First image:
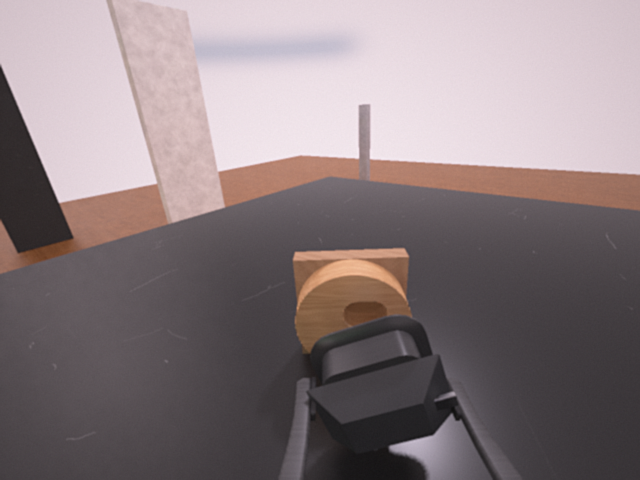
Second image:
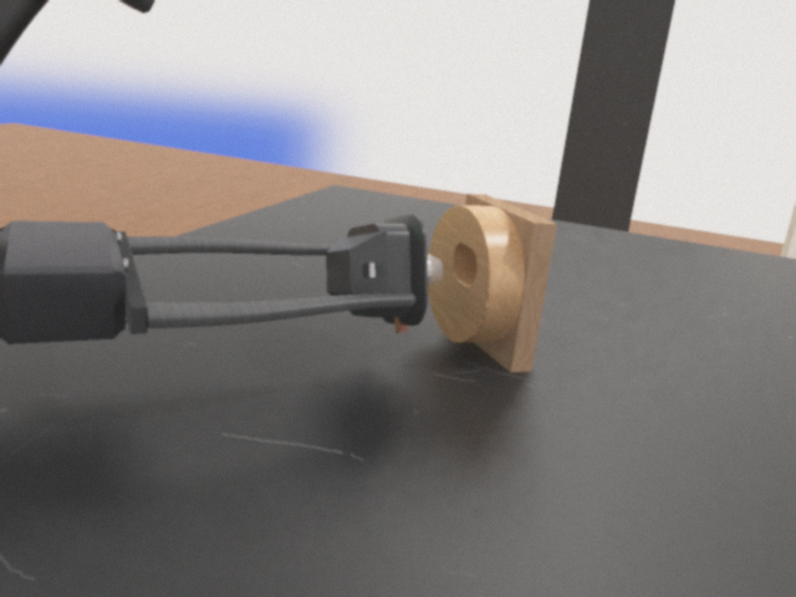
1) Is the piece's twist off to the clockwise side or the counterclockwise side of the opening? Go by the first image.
counterclockwise
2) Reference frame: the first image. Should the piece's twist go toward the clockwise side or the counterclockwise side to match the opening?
clockwise
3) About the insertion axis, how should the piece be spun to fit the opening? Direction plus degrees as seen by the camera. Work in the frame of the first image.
CW 18°
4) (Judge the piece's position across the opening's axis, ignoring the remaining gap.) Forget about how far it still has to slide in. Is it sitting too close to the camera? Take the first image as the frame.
No
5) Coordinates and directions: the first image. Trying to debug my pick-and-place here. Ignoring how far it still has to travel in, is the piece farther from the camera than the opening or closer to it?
Farther
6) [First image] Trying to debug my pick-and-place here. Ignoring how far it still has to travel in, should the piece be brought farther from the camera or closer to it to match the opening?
Closer
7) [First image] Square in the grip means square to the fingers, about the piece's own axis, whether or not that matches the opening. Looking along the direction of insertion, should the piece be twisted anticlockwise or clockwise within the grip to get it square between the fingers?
clockwise
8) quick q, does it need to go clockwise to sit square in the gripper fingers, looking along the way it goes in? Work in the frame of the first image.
yes
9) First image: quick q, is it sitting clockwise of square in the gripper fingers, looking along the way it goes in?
no
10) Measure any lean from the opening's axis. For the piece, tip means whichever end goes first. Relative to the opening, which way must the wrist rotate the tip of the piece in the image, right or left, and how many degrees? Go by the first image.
Right, 2 degrees
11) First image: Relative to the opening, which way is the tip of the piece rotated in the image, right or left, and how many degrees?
Left, 2 degrees
